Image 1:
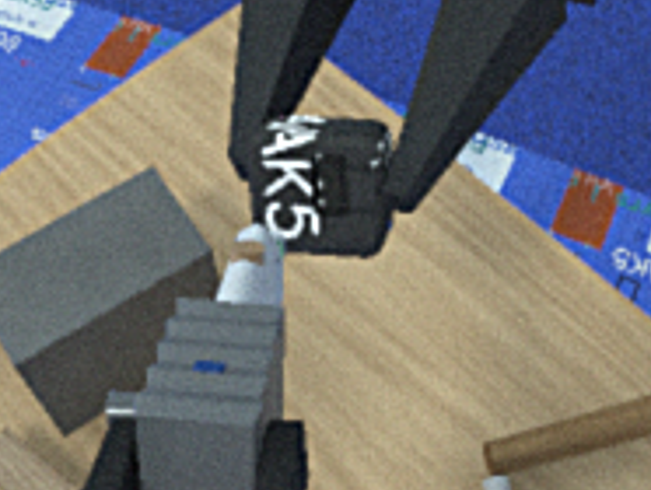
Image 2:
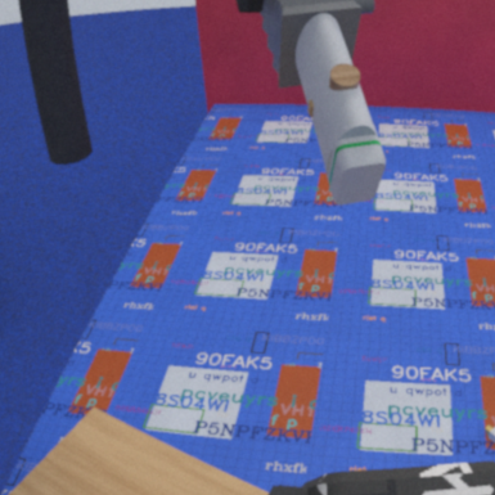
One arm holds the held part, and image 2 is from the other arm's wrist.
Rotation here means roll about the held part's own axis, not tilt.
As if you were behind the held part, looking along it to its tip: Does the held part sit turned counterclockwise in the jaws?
No
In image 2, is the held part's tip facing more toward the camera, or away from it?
Toward
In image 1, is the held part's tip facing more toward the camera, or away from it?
Away
